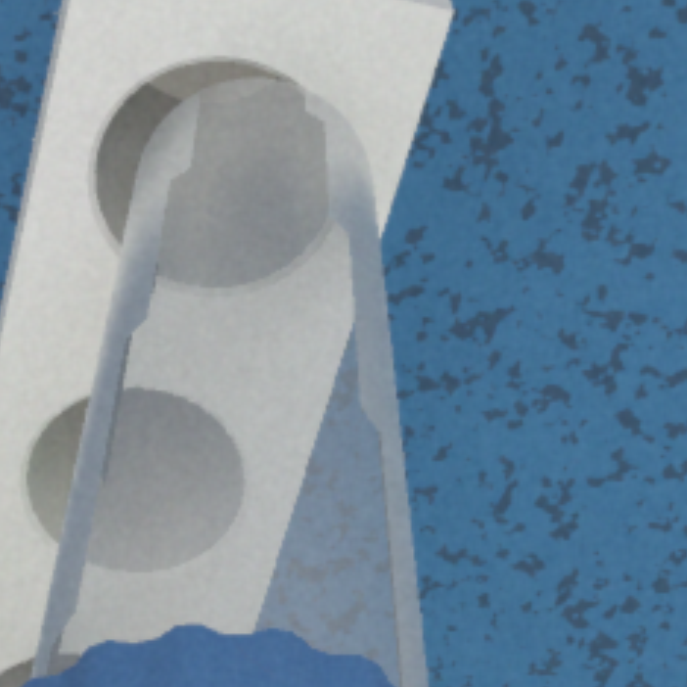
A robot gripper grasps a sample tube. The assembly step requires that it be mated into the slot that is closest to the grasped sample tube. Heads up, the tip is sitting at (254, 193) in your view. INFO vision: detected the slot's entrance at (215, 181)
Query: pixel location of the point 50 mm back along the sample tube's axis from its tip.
(244, 386)
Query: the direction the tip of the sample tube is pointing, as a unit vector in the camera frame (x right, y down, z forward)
[0.07, -0.51, 0.86]
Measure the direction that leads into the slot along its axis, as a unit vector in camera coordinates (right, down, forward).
[0.02, -0.58, 0.82]
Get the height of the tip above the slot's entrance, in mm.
3.2 mm
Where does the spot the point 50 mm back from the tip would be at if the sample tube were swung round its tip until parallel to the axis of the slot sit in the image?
(270, 425)
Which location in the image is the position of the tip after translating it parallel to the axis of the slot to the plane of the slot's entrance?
(253, 181)
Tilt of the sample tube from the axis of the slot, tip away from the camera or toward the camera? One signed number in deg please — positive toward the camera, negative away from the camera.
-5
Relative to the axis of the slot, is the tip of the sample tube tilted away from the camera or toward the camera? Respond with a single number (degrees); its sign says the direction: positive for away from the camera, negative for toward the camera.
5
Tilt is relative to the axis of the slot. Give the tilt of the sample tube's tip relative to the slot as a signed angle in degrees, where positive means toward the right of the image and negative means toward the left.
+2°
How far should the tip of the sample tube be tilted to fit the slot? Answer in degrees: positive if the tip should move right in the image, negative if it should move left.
-2°
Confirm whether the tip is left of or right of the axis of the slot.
right
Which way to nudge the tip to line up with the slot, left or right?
left
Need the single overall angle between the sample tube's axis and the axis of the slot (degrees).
5°
